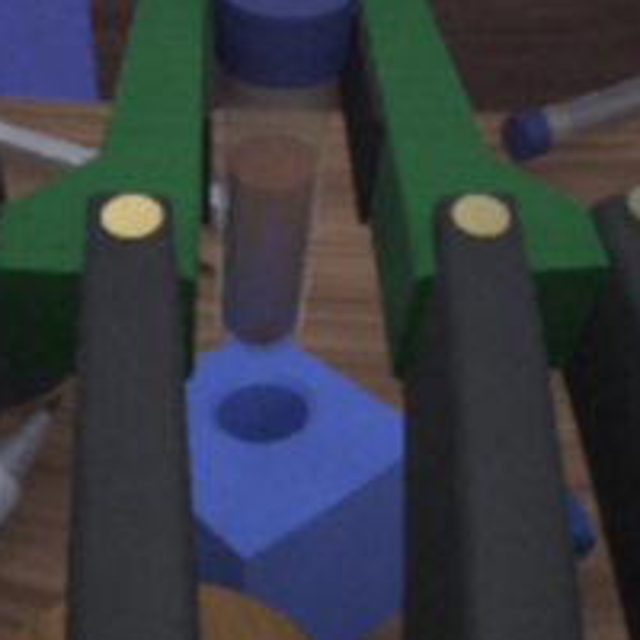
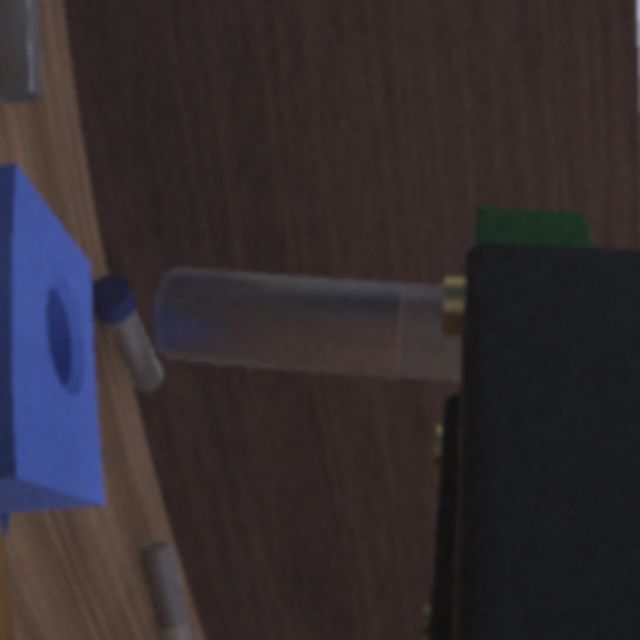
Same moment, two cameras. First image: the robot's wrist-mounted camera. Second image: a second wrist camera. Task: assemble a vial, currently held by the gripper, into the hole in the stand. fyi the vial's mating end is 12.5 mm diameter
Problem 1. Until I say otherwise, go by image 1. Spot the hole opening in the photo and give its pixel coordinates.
[261, 405]
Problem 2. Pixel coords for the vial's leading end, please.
[258, 322]
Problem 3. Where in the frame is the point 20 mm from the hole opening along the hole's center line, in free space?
[258, 302]
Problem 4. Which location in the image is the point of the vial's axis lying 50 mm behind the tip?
[281, 42]
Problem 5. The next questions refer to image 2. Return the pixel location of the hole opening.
[66, 335]
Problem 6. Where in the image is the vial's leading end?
[167, 312]
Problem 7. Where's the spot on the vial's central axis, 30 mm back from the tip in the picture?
[382, 329]
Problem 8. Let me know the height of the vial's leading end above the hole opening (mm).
14.4 mm
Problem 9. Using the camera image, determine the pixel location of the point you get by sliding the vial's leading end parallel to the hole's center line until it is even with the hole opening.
[69, 324]
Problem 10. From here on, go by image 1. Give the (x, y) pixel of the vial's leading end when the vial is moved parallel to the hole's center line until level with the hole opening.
[260, 395]
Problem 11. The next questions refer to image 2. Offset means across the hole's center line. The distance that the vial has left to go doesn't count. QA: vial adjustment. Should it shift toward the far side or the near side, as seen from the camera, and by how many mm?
Near side, 2.0 mm
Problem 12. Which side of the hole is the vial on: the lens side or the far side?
the far side
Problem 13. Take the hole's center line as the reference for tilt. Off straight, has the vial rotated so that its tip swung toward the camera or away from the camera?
Away from the camera
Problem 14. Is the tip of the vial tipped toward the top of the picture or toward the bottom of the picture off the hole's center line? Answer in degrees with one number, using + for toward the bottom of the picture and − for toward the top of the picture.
-11
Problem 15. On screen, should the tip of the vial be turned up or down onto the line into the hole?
down
